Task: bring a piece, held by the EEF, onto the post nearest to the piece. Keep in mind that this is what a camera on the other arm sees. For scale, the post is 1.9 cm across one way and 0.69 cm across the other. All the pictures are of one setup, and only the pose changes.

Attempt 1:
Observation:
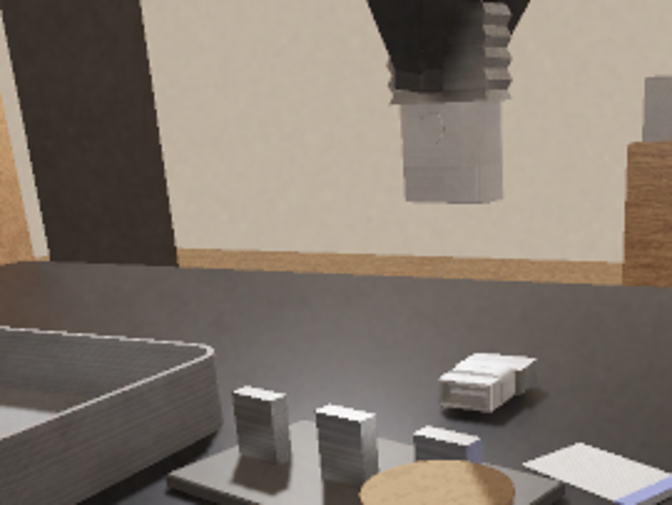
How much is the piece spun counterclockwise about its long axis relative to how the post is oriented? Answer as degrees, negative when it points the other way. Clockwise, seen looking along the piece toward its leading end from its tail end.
0

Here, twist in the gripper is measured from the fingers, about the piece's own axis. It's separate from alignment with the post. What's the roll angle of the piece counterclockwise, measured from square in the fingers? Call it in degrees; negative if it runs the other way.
0

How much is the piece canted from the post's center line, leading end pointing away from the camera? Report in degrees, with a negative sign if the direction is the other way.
1

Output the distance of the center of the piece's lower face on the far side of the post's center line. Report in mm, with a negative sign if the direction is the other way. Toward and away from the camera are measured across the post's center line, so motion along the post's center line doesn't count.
2.5

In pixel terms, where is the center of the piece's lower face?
[453, 200]

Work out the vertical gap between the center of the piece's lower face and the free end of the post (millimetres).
64.7 mm

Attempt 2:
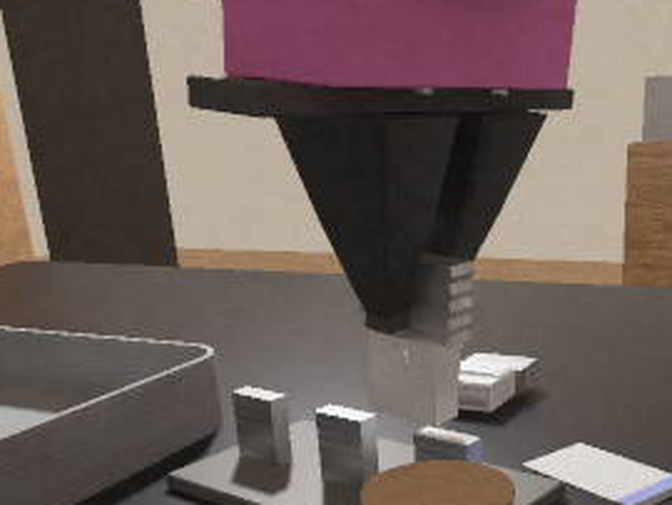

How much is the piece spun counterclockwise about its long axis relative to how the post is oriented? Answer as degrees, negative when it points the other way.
2

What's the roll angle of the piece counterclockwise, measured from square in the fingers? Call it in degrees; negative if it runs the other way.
0

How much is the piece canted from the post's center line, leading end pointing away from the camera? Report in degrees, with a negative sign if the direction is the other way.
3

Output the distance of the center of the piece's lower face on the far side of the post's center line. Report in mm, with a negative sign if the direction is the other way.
5.6

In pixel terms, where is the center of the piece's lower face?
[412, 411]

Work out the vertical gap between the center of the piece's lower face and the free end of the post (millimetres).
5.8 mm
